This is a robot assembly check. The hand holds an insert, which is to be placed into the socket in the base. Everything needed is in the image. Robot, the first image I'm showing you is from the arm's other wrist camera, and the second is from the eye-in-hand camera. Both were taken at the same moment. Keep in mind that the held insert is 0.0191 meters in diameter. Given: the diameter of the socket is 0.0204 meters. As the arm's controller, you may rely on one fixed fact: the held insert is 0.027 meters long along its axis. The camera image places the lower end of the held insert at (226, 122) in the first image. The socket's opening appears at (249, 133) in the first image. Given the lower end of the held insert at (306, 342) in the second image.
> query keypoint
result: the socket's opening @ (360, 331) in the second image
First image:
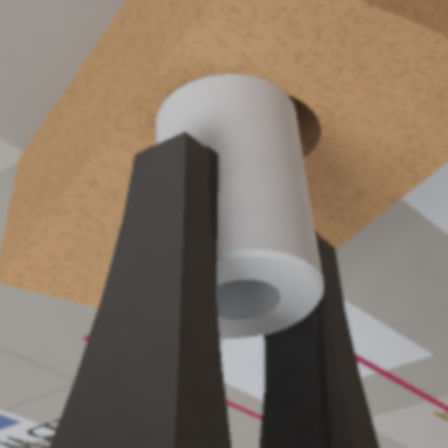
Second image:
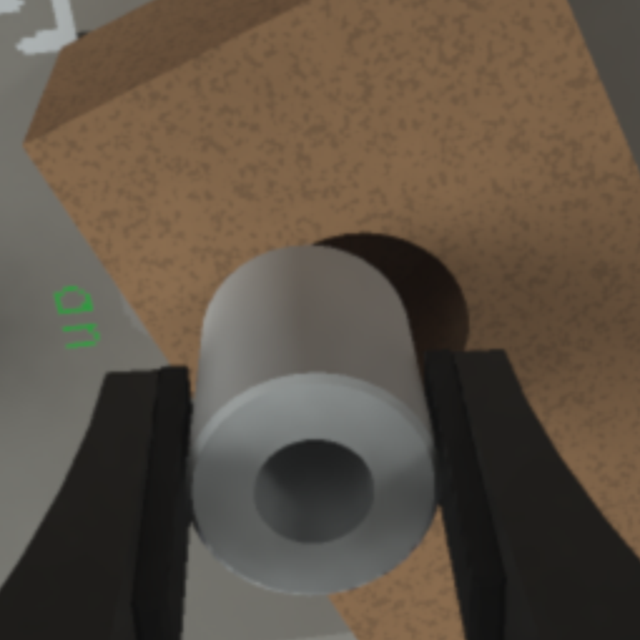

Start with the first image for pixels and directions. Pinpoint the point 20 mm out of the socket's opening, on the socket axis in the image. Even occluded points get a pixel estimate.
(250, 263)
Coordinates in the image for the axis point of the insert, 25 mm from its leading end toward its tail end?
(240, 286)
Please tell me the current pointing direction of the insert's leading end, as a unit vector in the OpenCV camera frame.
[-0.08, -0.67, 0.74]
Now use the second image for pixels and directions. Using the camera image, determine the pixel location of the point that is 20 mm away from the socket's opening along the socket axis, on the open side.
(376, 455)
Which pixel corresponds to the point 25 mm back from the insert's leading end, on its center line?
(313, 480)
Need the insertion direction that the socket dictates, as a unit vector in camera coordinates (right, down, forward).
[-0.08, -0.49, 0.87]
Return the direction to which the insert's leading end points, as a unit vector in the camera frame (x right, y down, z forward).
[-0.08, -0.40, 0.91]
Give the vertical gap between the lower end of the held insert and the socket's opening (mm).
1.1 mm
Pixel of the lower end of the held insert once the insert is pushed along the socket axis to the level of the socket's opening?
(305, 336)
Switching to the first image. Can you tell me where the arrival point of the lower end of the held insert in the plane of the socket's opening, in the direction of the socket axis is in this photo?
(226, 115)
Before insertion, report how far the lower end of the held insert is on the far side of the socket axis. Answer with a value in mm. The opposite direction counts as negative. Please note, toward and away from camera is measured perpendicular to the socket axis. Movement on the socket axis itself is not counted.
-4.0
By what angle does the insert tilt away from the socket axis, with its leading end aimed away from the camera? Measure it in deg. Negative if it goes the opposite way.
+3
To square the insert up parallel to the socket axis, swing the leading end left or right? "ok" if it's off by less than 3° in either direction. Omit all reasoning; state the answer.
Right
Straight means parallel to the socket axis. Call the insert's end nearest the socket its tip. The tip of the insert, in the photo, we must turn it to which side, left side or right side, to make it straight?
right
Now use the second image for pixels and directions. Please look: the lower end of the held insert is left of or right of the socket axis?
Left
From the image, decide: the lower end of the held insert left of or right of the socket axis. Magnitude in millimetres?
Left, 5.1 mm
